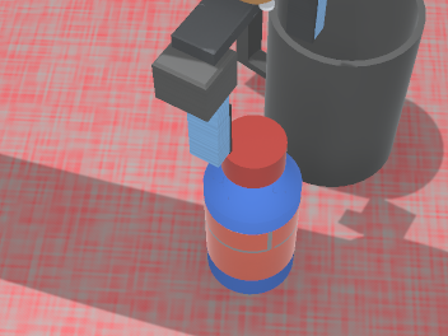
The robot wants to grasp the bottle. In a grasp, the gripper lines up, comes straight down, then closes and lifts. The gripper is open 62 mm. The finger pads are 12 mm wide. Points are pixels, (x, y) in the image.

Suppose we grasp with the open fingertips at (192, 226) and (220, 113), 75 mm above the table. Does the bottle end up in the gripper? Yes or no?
No
